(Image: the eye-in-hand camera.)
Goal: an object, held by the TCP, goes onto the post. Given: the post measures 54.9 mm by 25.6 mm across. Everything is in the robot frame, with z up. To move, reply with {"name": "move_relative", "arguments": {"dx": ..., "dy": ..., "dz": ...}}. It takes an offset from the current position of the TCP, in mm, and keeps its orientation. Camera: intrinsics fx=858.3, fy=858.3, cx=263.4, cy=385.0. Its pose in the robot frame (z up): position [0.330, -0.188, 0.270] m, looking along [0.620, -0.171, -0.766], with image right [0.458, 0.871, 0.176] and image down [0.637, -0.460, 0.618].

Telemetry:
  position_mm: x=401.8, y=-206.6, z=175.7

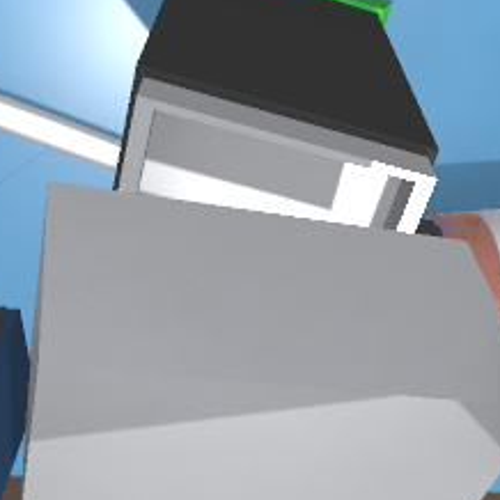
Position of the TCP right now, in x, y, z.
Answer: x=401.8, y=-206.6, z=175.7
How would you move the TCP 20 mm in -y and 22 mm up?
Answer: {"name": "move_relative", "arguments": {"dx": 0.0, "dy": -20.0, "dz": 22.0}}
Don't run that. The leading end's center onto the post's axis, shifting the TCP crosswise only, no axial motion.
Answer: {"name": "move_relative", "arguments": {"dx": 3.0, "dy": 3.0, "dz": 0.8}}
